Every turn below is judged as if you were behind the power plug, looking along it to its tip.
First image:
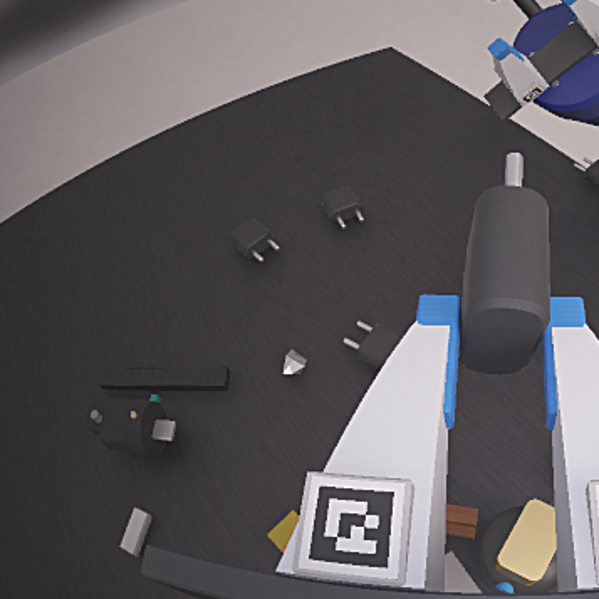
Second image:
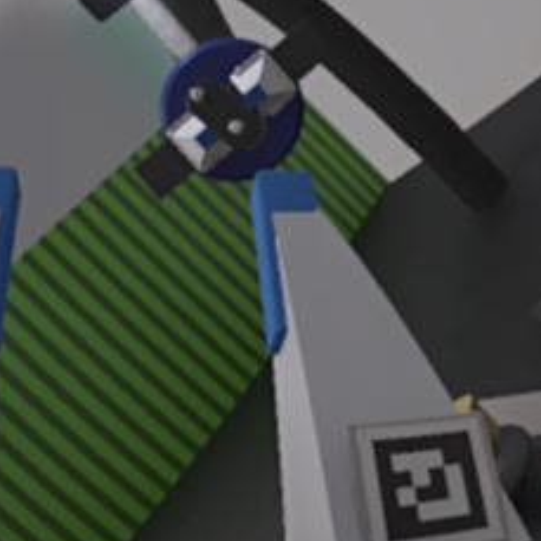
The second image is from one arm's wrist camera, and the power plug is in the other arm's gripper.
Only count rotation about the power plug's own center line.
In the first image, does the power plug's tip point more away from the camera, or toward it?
away

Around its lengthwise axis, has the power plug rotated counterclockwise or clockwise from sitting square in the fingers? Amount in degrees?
clockwise, 9°
